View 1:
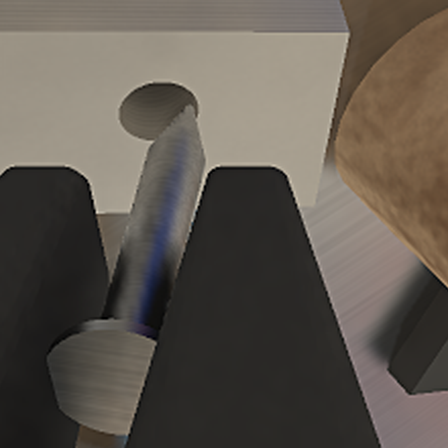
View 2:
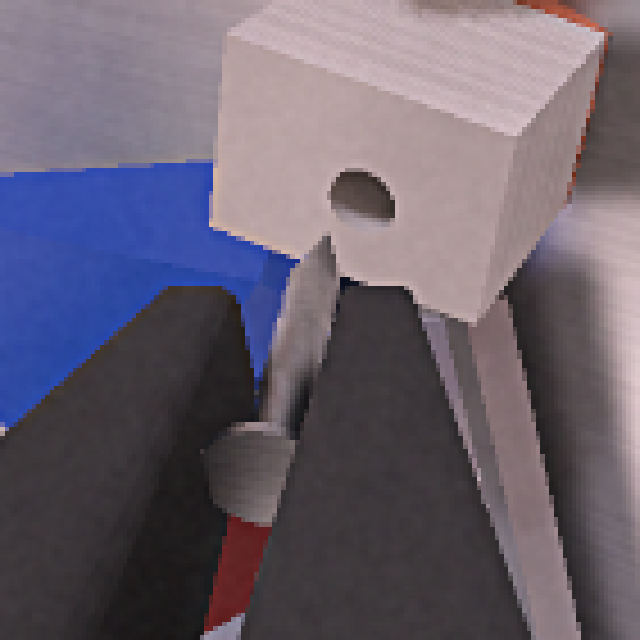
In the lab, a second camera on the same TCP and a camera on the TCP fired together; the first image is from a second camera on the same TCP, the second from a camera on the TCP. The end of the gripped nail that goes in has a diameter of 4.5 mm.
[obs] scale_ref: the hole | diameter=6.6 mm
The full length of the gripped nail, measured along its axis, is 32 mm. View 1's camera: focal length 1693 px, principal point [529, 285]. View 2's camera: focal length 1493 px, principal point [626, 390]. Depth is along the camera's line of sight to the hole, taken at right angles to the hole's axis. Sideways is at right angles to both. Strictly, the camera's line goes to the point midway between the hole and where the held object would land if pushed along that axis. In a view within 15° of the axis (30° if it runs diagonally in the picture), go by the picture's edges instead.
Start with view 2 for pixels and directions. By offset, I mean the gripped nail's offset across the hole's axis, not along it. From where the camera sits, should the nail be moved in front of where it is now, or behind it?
in front

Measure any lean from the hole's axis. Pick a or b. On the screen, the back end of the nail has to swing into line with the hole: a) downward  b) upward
b

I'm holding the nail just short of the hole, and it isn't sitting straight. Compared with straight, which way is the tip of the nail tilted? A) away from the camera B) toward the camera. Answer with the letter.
A

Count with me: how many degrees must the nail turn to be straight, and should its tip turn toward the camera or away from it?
4.9 degrees, toward the camera.
